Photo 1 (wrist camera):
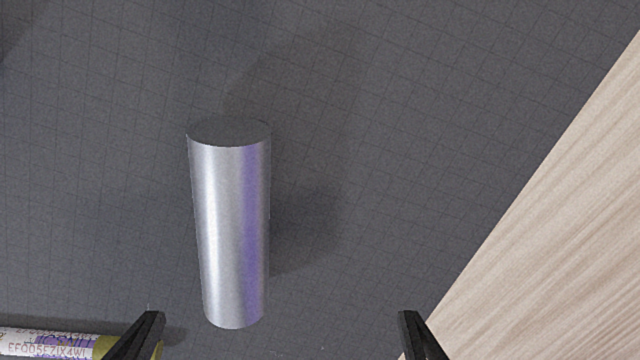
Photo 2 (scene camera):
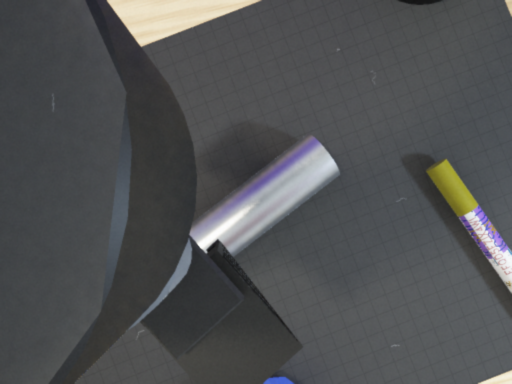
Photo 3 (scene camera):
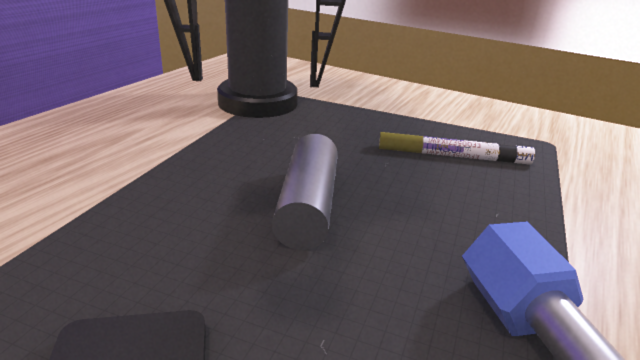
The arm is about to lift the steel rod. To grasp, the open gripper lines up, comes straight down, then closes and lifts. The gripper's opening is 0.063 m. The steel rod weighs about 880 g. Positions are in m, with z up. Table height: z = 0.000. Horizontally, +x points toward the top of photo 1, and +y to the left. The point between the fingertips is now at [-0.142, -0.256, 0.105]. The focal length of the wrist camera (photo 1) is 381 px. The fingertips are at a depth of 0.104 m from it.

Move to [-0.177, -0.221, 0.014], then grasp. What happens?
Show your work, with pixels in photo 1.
Open fingertips: [172, 225] and [292, 225]
Their height above the table: 0.014 m
Way in: clear.
The fingers overlap it by 0.022 m from their tips.
Width at the pads: 0.036 m
Once gripped, the pads press on it head-on.
Weight: about 880 g
Center of mass: [233, 227], 0.001 m horizontally from the middle of where it's gripped
The pads can hold that.
Answer: It's held firmly, and lifts cleanly.

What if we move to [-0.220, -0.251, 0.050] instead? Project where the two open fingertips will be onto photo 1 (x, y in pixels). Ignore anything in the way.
[224, 337] and [350, 337]

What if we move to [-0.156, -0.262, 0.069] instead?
[222, 265] and [392, 264]
